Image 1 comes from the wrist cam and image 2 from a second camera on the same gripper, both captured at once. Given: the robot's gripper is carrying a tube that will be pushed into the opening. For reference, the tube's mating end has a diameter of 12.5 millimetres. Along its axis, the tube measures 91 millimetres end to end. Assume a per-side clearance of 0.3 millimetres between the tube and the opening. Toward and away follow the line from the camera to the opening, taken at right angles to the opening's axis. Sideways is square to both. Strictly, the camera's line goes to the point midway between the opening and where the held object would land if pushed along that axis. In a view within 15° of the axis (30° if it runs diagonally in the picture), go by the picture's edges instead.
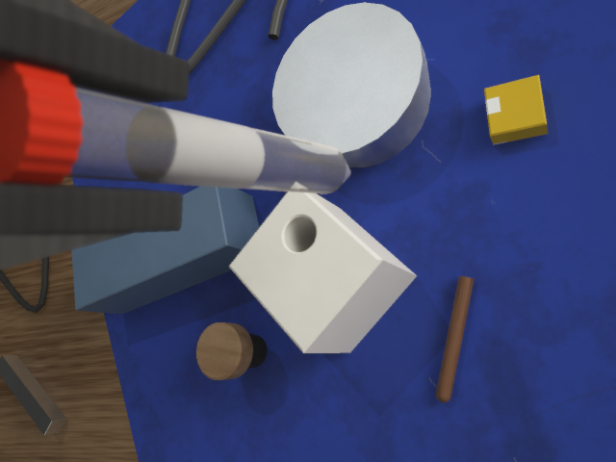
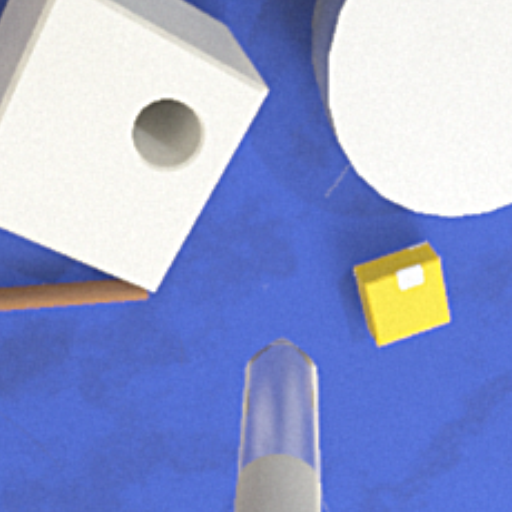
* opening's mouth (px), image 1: (298, 233)
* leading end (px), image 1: (345, 172)
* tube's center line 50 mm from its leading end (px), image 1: (222, 154)
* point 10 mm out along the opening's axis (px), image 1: (284, 227)
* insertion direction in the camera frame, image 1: [0.46, 0.21, 0.86]
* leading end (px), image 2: (281, 345)
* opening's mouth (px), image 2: (167, 134)
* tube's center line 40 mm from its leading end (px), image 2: (278, 469)
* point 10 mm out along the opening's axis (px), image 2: (175, 155)
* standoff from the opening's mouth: 30.7 mm
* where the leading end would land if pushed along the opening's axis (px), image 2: (247, 268)
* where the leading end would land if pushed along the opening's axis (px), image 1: (382, 201)
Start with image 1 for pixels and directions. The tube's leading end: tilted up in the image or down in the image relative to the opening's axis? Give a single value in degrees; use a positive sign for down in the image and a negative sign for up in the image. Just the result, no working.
-14.3
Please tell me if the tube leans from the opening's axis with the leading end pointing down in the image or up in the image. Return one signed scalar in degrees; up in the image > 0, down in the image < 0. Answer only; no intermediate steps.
14.3
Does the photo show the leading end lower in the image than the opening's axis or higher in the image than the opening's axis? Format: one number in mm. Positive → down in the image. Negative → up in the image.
-23.9
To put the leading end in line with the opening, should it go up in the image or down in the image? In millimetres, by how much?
down, 23.9 mm
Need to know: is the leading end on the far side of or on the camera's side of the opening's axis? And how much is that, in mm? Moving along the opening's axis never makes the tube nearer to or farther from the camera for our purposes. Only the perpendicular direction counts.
camera's side, 22.1 mm
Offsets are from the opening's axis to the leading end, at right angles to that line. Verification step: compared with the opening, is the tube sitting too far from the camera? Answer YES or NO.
NO
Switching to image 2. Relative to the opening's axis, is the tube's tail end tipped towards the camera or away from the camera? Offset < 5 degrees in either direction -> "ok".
towards
